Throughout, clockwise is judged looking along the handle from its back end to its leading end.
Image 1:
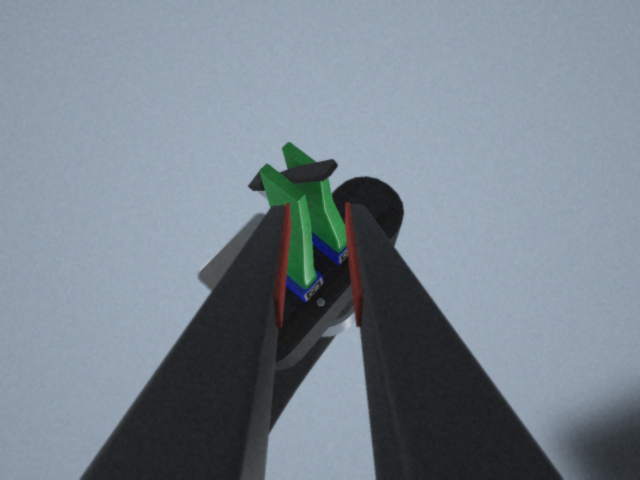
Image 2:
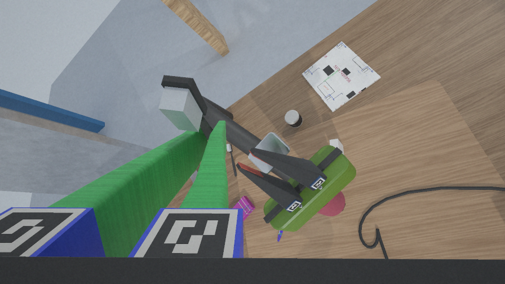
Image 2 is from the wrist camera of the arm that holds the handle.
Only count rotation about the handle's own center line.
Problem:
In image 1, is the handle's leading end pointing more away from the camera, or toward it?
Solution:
Toward
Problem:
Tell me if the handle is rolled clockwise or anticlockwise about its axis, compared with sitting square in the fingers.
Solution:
Clockwise
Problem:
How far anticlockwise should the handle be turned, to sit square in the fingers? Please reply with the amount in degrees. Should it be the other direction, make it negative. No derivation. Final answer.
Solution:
8
